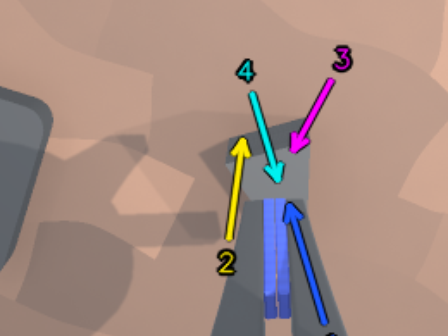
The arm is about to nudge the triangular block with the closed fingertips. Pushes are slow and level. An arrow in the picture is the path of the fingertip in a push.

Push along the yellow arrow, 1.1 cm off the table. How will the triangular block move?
It slides, and turns clockwise by about 25° (seen from above).
